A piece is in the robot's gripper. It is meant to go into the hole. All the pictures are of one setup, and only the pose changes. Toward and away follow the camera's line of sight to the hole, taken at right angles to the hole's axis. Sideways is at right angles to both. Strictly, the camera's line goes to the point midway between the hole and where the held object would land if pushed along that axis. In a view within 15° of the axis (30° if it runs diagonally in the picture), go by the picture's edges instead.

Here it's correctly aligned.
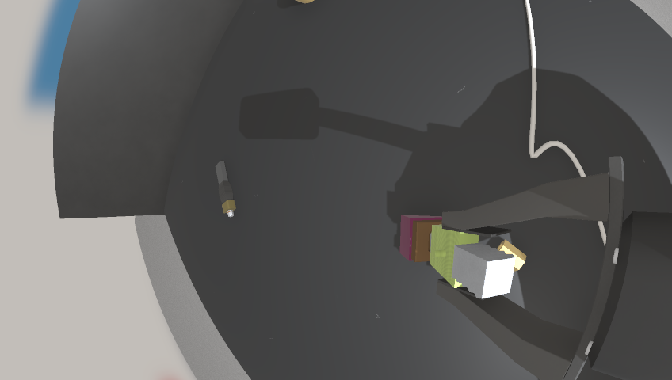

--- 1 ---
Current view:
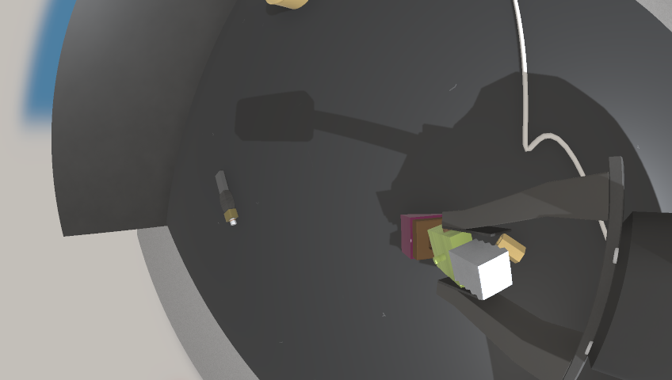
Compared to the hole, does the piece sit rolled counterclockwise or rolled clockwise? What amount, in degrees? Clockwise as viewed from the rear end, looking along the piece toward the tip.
15° counterclockwise

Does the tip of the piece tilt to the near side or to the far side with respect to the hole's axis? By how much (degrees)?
3° to the far side

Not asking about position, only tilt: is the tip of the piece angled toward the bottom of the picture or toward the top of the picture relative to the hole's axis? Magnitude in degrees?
1° down

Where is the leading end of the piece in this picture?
(435, 243)

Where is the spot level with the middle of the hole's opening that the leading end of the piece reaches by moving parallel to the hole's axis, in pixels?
(433, 242)

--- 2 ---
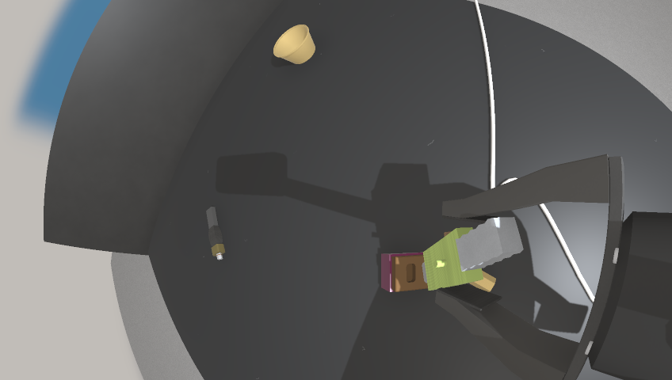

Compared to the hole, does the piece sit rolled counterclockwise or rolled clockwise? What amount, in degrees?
0°

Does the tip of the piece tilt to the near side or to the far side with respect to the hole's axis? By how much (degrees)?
1° to the near side

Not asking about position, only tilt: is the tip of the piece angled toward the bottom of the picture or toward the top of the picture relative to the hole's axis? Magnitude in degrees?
17° down

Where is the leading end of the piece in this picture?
(427, 272)

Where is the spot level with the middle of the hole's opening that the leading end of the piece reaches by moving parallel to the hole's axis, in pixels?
(411, 269)

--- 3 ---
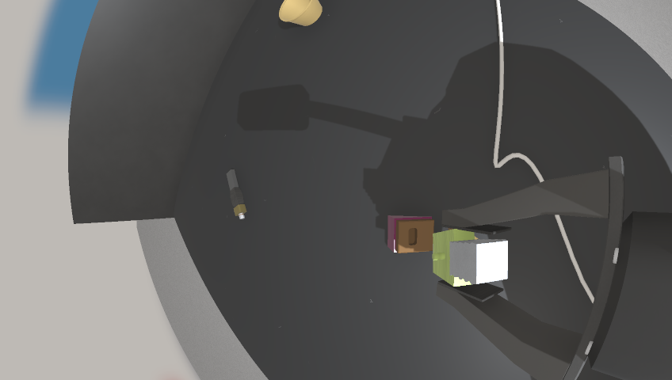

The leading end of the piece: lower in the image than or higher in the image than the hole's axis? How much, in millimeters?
2.3 mm lower

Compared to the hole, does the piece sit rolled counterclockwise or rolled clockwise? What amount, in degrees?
0°

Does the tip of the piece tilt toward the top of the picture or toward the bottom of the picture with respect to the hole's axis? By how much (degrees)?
11° down

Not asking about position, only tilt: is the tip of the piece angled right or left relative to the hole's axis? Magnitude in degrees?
5° right

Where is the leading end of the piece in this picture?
(437, 251)

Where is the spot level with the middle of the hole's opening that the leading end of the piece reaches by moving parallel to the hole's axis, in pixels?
(417, 239)

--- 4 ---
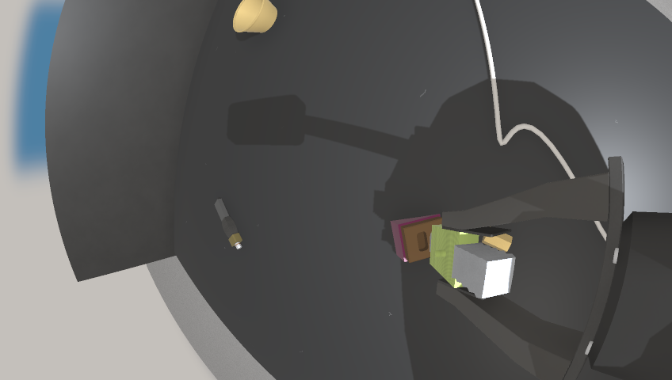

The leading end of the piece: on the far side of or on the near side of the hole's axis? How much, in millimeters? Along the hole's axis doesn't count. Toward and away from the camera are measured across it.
0.1 mm to the far side

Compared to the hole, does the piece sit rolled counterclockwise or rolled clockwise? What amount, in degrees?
12° clockwise

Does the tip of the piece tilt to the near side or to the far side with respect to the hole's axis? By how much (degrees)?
0°

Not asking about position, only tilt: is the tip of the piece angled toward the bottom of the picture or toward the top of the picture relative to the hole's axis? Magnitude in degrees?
0°

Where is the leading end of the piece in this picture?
(434, 242)

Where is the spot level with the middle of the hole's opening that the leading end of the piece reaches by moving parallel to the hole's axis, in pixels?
(425, 236)

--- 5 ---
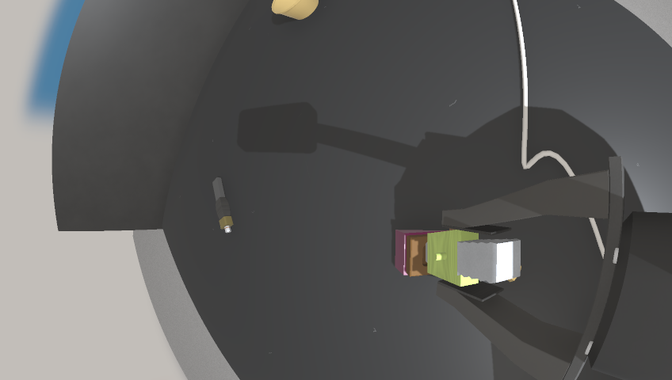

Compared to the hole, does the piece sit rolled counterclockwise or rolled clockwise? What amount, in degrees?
1° clockwise

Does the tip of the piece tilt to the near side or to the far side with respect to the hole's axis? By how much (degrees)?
2° to the near side

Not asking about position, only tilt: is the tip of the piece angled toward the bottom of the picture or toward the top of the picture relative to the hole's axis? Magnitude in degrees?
9° down

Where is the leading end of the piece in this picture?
(430, 251)

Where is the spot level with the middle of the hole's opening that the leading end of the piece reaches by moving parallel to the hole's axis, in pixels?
(428, 251)
